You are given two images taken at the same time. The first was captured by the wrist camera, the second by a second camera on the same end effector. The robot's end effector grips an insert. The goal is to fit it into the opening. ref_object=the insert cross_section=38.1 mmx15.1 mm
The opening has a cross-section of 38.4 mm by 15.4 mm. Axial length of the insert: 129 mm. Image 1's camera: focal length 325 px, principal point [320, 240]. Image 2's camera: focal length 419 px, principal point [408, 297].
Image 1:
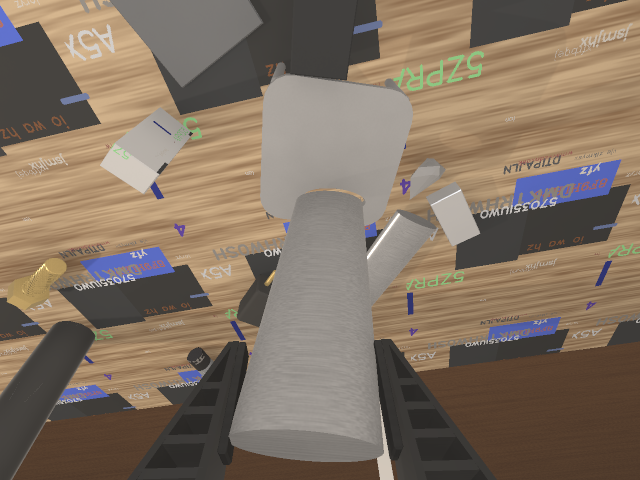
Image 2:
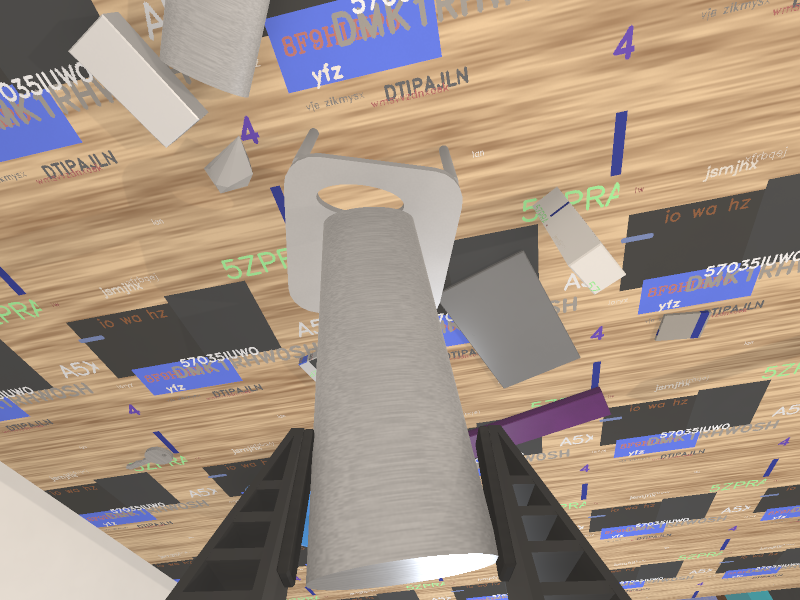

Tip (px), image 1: [329, 202]
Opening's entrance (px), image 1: [334, 199]
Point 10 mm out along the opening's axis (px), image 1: [335, 208]
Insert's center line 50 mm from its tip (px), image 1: [324, 253]
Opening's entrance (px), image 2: [360, 201]
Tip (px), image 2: [369, 222]
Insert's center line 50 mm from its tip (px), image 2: [377, 301]
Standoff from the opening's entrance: 10.9 mm
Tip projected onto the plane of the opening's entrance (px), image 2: [370, 211]
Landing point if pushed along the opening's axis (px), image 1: [328, 193]

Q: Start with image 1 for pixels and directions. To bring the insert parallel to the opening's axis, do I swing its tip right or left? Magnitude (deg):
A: Left, 5°

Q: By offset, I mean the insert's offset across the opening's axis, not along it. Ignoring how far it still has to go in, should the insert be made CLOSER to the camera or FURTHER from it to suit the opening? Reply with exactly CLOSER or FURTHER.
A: FURTHER

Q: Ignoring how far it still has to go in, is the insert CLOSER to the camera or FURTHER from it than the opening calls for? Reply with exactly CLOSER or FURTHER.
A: CLOSER

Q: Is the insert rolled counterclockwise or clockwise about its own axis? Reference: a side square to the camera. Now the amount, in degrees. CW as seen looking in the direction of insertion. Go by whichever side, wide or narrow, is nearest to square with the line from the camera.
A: Counterclockwise, 3°

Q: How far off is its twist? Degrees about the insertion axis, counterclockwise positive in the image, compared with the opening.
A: +7

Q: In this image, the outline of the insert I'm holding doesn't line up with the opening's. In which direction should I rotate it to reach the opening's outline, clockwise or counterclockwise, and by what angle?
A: Clockwise, 7°.

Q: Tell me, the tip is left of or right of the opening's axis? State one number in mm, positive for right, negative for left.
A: -3.3

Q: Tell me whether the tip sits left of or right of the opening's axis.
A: Left

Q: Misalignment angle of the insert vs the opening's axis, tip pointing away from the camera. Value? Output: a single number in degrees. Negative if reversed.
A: +5
